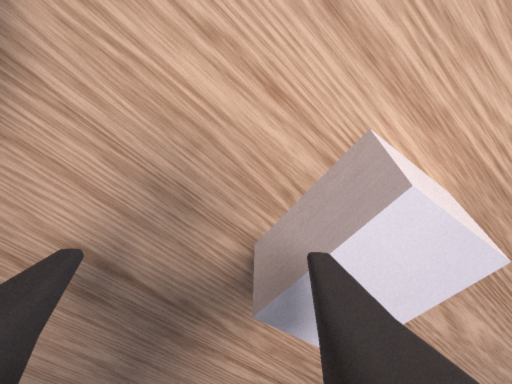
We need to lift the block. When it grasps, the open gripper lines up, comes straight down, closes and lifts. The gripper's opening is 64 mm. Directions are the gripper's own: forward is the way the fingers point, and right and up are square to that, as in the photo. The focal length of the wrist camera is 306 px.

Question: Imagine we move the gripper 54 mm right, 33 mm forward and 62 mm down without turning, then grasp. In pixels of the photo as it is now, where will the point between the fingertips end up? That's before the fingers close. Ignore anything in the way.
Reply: [332, 299]

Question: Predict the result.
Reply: It slips out as the fingers close.

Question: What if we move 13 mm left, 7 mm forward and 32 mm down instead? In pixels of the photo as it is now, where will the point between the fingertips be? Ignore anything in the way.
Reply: [171, 304]

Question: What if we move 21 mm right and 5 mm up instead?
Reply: [268, 241]

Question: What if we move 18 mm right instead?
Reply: [258, 255]
